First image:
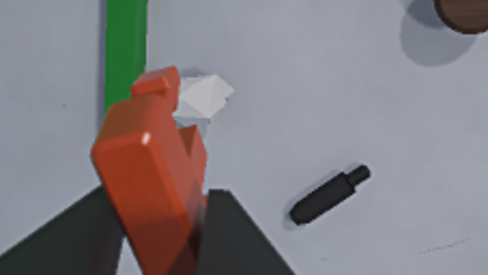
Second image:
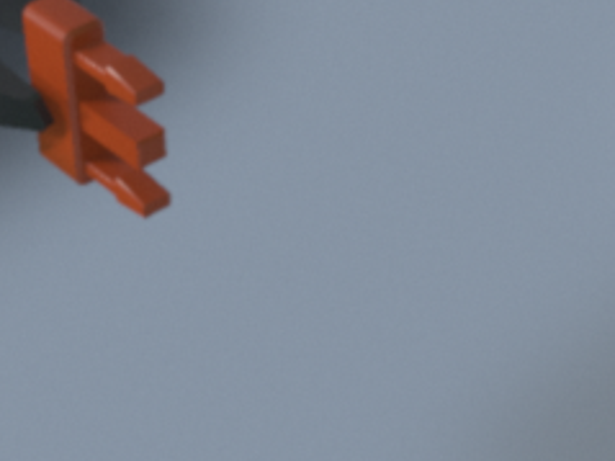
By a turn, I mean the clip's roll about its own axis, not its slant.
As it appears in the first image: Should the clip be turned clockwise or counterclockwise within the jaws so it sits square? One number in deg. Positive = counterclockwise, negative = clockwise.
-19
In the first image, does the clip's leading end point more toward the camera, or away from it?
Away
